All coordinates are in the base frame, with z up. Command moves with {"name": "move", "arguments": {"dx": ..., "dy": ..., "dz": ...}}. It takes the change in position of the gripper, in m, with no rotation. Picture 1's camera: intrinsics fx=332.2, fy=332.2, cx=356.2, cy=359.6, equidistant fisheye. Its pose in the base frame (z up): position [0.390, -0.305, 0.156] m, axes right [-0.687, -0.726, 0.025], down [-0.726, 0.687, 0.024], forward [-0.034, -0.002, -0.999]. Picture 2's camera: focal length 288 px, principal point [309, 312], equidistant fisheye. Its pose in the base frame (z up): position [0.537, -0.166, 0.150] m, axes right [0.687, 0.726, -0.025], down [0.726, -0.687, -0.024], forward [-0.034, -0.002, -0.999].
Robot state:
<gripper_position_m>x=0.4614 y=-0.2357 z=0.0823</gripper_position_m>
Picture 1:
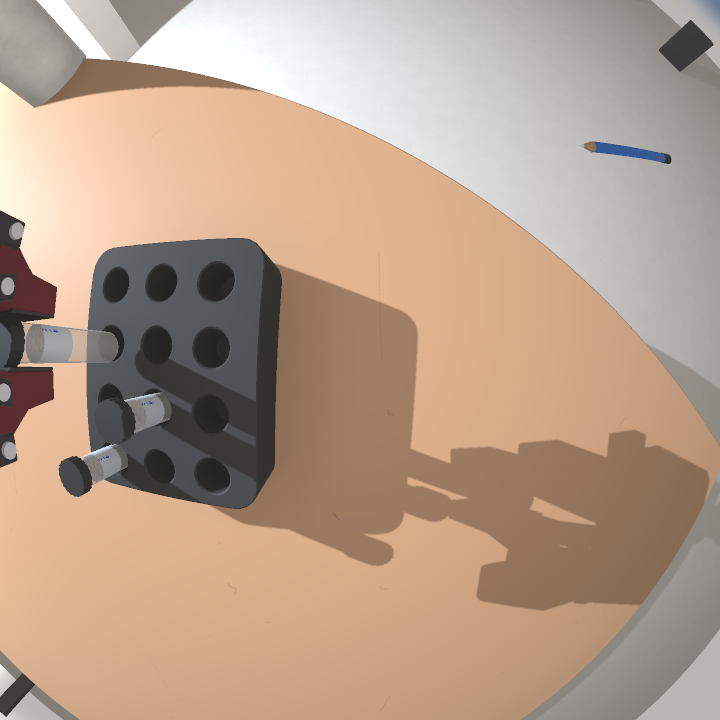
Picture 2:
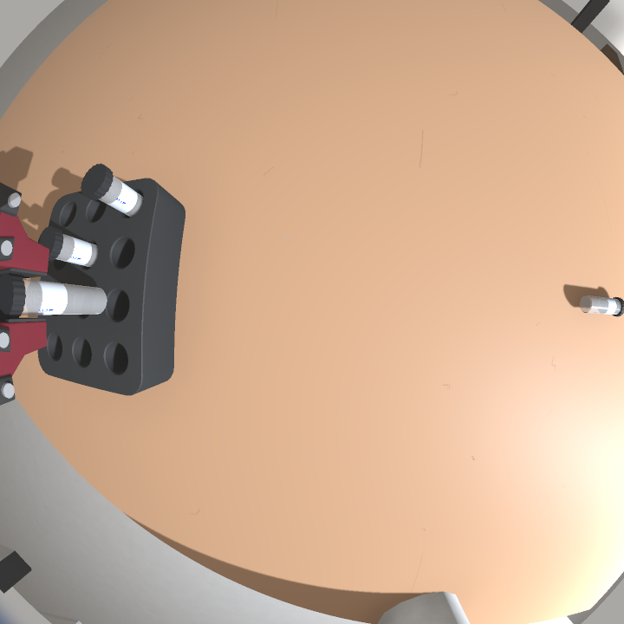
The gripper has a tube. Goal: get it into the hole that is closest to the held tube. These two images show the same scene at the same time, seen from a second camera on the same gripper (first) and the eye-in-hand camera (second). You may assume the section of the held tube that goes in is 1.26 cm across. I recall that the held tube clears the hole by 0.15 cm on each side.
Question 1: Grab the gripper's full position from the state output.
x=0.4614 y=-0.2357 z=0.0823

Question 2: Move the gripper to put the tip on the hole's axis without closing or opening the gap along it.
{"name": "move", "arguments": {"dx": 0.0052, "dy": 0.0030, "dz": 0.0000}}

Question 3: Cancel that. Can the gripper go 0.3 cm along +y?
{"name": "move", "arguments": {"dx": 0.0000, "dy": 0.0030, "dz": 0.0000}}
